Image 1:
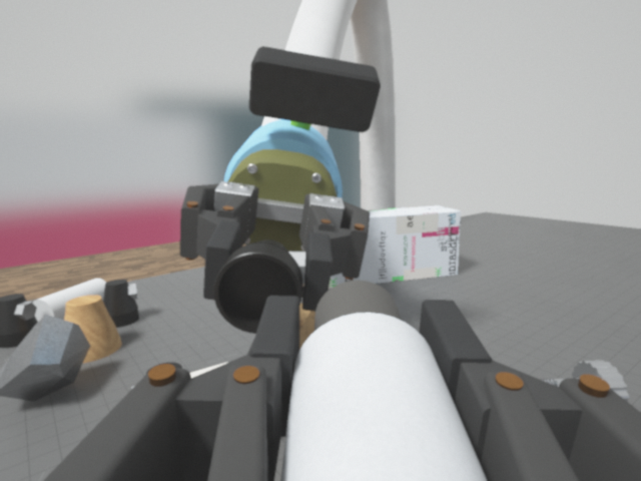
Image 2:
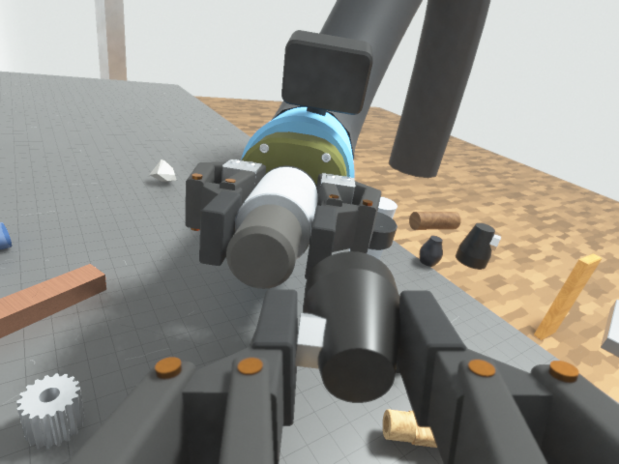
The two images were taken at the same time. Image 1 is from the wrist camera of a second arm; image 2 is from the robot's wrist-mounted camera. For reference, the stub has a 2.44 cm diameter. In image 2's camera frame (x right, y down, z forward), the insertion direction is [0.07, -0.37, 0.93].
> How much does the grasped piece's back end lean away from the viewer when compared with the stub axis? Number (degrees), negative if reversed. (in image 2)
2

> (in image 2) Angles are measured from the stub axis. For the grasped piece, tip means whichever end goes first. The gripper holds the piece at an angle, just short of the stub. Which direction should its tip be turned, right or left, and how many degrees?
Right, 2 degrees

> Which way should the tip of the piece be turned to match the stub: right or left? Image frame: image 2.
Right

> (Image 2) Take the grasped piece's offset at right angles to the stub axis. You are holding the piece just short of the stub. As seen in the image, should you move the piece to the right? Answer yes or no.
No

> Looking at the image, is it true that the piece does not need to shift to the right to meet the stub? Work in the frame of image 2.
Yes
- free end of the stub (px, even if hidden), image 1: (356, 315)
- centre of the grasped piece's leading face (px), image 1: (257, 294)
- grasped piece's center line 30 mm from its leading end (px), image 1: (267, 264)
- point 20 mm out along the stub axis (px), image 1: (352, 286)
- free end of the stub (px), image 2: (259, 260)
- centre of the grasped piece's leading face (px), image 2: (350, 291)
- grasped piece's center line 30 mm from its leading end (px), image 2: (356, 358)
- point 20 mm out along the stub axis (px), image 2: (246, 290)
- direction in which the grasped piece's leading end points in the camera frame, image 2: [0.04, -0.41, 0.91]
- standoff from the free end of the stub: 11.5 mm
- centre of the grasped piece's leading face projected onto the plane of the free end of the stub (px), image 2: (349, 274)
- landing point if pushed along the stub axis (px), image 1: (251, 311)
